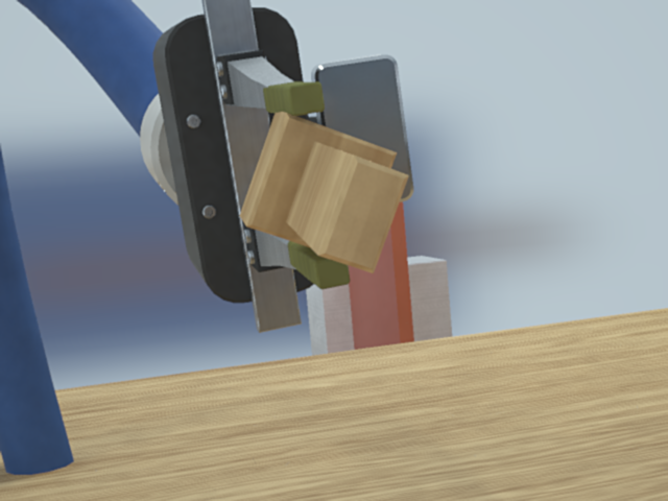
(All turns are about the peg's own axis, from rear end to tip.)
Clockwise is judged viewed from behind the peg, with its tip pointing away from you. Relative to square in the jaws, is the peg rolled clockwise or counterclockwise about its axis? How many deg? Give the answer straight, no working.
28° counterclockwise
